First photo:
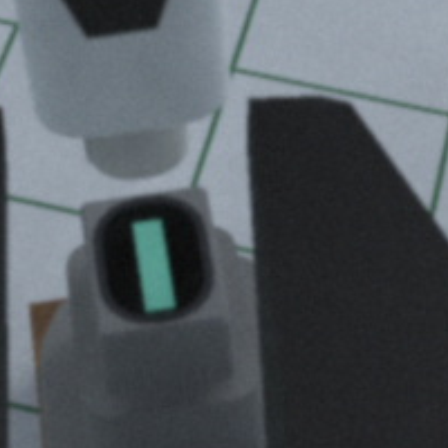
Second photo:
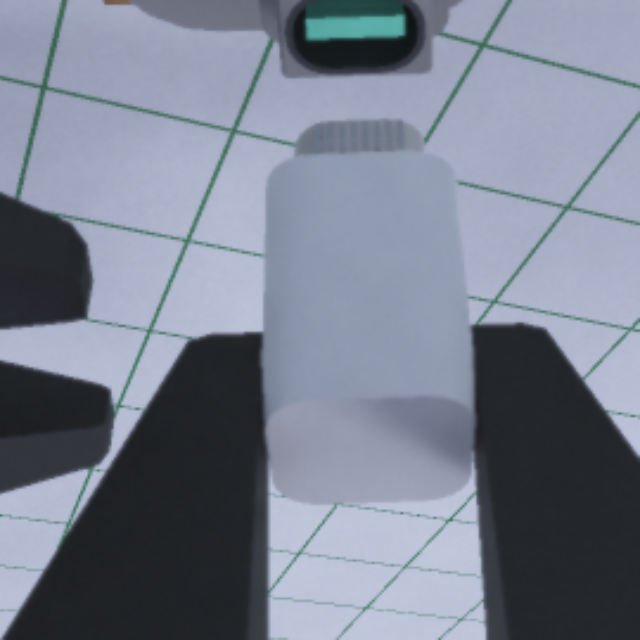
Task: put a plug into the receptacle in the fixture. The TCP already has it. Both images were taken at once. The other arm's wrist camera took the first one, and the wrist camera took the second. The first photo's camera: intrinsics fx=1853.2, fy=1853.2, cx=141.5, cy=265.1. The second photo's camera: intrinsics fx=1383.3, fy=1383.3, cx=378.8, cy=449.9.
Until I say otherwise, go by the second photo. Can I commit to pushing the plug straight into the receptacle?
Yes. It's lined up and straight, so guide it straight in.
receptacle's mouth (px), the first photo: (152, 258)
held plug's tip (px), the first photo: (134, 123)
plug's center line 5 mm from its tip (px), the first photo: (128, 74)
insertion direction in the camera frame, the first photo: [0.08, 0.61, 0.79]
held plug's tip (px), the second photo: (360, 151)
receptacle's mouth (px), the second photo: (355, 33)
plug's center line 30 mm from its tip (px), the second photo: (370, 447)
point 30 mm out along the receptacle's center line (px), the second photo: (364, 284)
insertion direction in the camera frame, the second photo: [-0.03, -0.81, 0.58]
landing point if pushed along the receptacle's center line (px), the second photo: (355, 32)
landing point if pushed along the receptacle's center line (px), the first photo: (151, 257)
